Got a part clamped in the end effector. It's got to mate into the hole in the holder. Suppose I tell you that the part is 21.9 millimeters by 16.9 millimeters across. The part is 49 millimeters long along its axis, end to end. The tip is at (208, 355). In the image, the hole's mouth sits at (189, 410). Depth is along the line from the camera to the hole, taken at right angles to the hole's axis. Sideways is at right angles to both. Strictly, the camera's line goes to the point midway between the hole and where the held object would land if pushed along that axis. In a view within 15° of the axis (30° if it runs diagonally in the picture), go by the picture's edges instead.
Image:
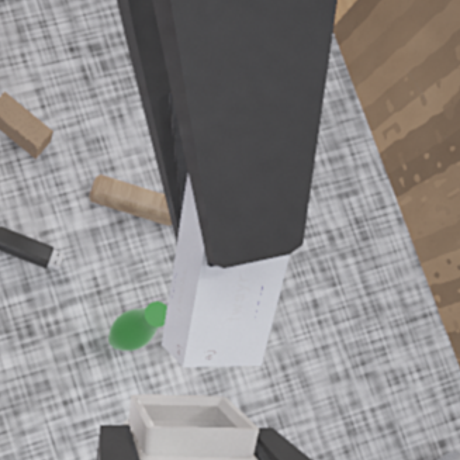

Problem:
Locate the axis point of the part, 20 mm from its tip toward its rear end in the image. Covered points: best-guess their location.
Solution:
(222, 286)
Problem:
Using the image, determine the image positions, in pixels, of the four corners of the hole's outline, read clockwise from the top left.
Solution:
(142, 398), (218, 399), (242, 425), (157, 423)
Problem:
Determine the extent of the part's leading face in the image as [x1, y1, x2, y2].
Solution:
[161, 343, 261, 367]
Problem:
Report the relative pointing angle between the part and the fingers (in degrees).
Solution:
15°
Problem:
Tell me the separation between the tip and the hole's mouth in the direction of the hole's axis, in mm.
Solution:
16 mm
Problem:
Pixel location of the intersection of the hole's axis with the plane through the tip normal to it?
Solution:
(197, 358)
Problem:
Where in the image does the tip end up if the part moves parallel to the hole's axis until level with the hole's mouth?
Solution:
(200, 406)
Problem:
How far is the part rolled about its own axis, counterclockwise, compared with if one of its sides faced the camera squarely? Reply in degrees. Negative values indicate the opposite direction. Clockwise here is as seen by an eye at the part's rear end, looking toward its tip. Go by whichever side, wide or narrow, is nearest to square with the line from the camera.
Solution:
28
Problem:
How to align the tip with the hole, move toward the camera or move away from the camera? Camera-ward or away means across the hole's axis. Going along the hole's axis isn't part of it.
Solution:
toward
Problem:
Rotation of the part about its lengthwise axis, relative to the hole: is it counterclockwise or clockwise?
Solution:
counterclockwise
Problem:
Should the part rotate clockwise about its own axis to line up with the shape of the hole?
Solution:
yes
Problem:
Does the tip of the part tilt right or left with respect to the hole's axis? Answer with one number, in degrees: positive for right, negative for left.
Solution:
-2
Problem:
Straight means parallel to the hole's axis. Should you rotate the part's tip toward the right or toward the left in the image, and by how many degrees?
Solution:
Toward the right, 2°
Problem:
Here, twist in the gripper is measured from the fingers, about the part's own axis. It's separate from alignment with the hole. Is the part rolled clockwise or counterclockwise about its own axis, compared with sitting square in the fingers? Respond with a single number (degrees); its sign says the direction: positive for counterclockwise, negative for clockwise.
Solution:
10
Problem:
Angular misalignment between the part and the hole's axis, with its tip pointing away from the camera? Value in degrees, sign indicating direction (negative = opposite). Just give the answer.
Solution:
5
